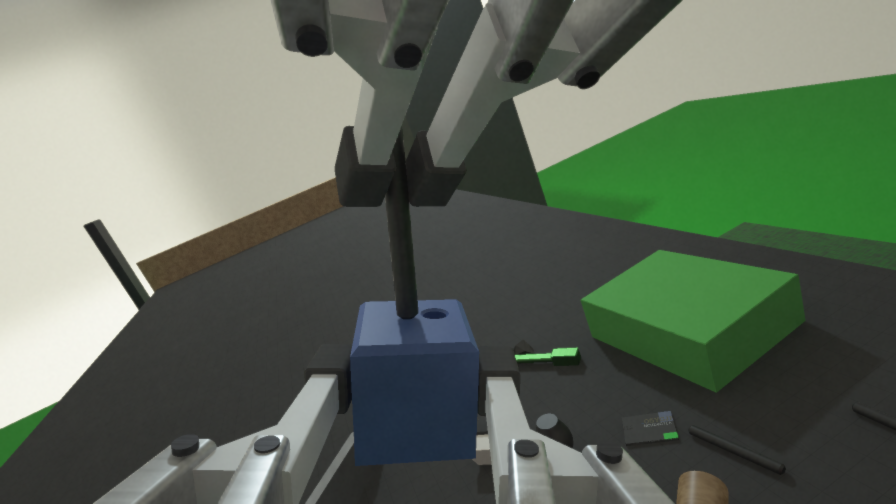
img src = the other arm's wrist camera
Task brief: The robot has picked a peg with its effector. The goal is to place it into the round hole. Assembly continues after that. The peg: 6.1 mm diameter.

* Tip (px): [408, 316]
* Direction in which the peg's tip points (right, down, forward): [0.06, 0.96, 0.29]
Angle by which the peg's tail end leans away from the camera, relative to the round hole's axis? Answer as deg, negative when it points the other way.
-1.4
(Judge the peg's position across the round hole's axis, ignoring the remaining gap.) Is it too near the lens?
Yes
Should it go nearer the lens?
No
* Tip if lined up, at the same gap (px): [434, 312]
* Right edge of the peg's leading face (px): [415, 316]
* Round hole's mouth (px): [434, 313]
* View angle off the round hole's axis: 67.5°
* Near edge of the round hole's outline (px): [434, 318]
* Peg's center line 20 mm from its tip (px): [401, 246]
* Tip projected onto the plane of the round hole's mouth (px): [408, 317]
